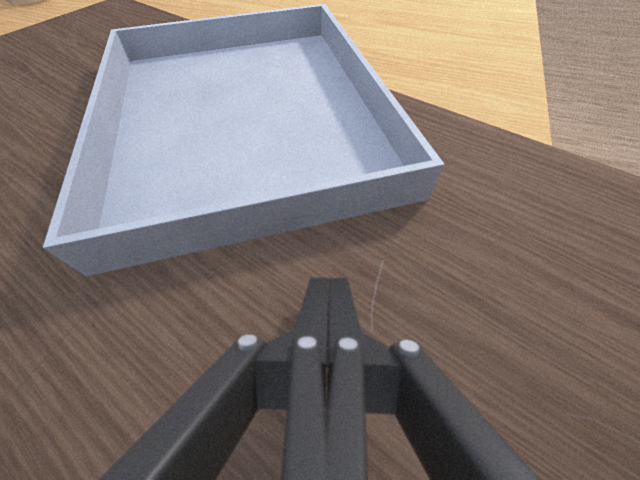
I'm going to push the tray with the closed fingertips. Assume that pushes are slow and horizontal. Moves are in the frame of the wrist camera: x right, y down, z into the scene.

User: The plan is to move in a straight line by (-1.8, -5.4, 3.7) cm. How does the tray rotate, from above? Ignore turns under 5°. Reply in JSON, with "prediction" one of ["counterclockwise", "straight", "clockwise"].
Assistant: {"prediction": "straight"}
